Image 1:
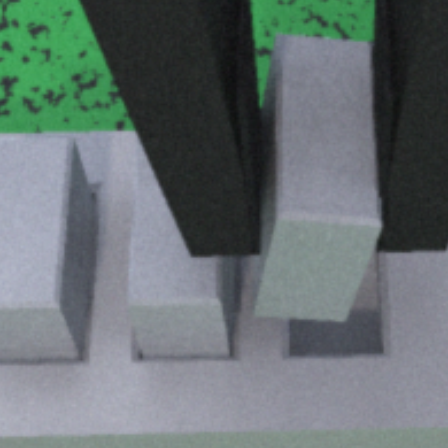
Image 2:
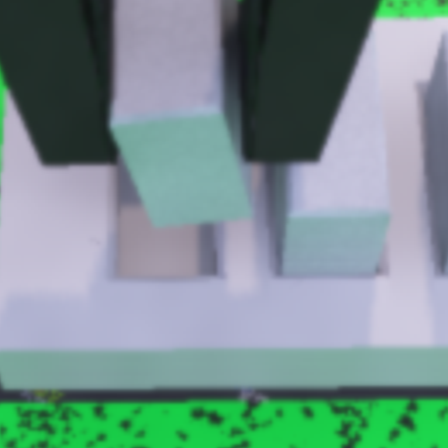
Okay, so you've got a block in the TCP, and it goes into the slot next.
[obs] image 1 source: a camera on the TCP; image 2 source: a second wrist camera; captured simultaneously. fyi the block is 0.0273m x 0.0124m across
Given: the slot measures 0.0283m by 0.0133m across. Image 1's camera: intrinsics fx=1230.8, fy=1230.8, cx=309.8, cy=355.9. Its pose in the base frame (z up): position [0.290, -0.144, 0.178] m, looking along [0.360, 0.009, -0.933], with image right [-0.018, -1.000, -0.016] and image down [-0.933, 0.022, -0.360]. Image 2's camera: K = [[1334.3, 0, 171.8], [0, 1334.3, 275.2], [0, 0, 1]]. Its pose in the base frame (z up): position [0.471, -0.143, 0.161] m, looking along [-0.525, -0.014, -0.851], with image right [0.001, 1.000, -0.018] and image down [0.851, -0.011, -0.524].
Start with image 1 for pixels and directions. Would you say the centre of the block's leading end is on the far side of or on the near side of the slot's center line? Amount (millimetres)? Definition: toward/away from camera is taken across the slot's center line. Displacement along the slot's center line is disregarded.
Near side, 1 mm

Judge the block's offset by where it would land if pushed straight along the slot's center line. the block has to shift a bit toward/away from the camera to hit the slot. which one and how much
away, 1 mm

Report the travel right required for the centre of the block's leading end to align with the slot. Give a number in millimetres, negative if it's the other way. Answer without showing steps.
5

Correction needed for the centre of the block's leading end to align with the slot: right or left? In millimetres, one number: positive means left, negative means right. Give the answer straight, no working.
-5

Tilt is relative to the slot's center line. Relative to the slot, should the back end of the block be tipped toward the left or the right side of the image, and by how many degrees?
Toward the left side, 10 degrees
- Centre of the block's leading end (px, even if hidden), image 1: (297, 233)
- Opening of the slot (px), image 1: (333, 264)
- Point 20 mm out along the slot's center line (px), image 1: (333, 186)
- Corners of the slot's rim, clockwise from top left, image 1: (287, 184), (375, 182), (383, 350), (288, 352)
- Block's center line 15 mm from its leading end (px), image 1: (314, 170)
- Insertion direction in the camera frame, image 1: [0.02, 0.44, 0.90]
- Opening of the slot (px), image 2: (165, 178)
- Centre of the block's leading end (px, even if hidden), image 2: (202, 131)
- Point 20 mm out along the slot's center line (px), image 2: (161, 94)
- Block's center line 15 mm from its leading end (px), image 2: (181, 63)
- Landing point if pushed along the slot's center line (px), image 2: (202, 172)
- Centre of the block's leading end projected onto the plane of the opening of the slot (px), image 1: (299, 271)

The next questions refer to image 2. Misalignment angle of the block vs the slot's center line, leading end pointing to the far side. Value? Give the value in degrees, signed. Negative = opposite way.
0
